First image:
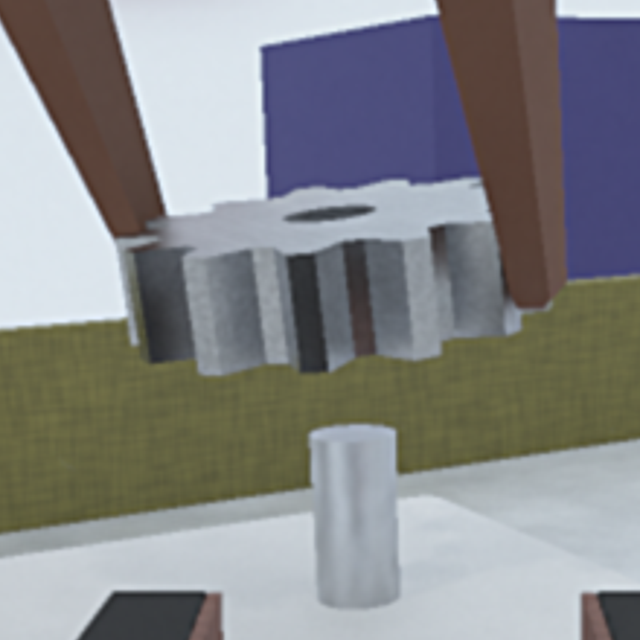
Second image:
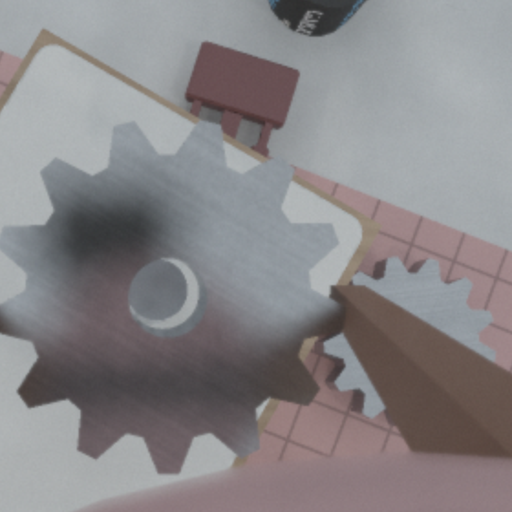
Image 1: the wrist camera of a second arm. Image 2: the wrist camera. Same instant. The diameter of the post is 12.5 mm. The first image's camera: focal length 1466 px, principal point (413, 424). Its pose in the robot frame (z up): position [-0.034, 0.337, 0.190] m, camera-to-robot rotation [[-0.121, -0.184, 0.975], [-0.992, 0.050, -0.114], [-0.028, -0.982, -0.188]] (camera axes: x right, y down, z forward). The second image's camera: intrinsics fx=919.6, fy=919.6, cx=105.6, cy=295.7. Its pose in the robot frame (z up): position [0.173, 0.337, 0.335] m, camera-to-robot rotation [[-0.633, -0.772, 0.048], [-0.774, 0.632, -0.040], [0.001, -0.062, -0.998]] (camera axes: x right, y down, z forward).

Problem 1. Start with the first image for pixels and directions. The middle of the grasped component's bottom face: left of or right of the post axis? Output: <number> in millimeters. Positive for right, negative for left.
-0.9
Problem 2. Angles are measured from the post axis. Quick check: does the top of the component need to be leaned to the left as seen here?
No.
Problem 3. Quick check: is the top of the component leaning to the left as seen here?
Yes.
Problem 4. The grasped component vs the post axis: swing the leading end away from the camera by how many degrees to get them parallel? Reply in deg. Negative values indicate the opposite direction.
-6
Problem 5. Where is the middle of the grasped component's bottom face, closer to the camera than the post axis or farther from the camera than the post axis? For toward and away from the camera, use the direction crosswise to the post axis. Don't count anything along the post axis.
closer
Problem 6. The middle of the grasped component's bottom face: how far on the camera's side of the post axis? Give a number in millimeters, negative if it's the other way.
1.5
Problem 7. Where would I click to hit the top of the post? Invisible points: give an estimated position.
(352, 433)
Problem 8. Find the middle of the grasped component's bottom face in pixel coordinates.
(341, 318)
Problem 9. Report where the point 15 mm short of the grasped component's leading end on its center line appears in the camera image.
(329, 214)
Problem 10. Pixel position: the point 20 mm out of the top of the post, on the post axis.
(347, 297)
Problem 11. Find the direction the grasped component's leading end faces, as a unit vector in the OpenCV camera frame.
[0.10, 0.95, 0.29]
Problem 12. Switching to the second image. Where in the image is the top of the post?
(156, 289)
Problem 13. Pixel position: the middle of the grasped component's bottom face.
(162, 292)
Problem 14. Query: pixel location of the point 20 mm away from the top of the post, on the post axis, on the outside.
(163, 282)
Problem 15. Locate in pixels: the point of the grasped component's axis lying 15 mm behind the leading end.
(167, 298)
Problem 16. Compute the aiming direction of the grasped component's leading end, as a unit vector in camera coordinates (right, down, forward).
[0.00, -0.06, 1.00]
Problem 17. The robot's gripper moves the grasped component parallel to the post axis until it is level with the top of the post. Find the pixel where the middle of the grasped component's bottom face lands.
(157, 298)
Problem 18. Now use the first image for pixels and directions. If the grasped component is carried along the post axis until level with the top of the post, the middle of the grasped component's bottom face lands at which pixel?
(346, 435)
